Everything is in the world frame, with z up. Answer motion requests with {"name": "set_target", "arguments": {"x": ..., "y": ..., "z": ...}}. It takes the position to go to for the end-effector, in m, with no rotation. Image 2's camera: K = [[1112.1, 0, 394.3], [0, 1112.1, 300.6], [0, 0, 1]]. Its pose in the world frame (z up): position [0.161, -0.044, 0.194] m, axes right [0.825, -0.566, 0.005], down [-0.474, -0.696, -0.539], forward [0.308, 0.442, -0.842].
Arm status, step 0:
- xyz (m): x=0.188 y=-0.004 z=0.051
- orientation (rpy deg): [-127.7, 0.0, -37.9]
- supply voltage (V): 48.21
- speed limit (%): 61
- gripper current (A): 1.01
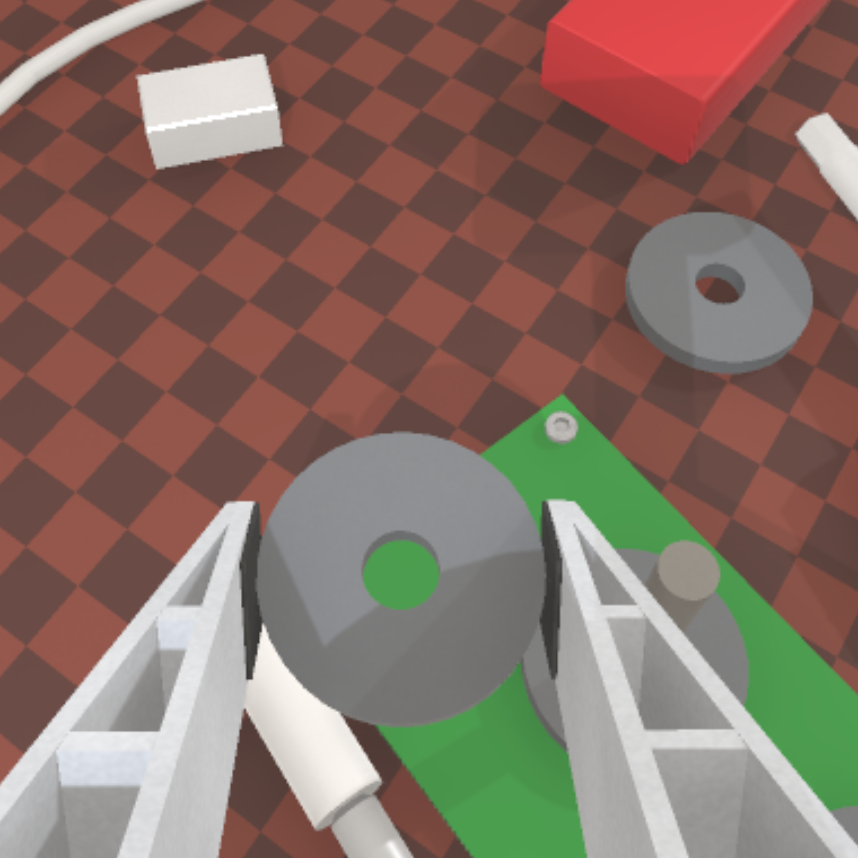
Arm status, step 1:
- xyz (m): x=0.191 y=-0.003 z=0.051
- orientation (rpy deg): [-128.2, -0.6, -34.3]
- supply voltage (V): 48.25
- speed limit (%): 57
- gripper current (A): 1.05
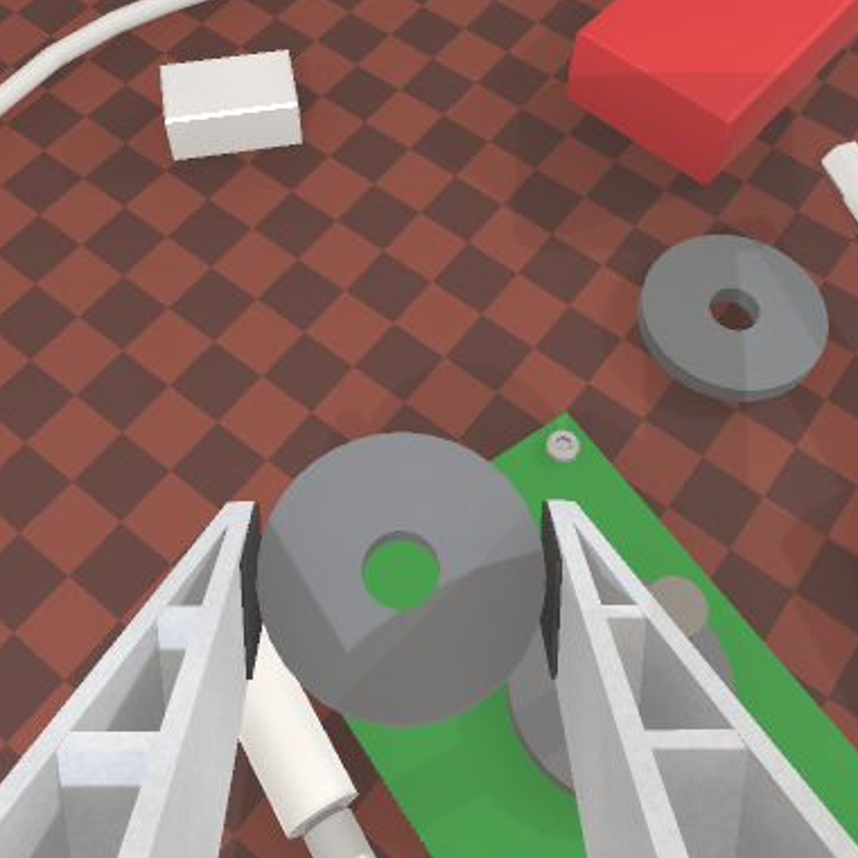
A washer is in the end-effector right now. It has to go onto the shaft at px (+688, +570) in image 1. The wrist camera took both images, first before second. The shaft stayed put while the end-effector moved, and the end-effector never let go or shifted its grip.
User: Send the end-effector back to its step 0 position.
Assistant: {"name": "set_target", "arguments": {"x": 0.188, "y": -0.004, "z": 0.051}}
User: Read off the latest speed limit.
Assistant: 57%
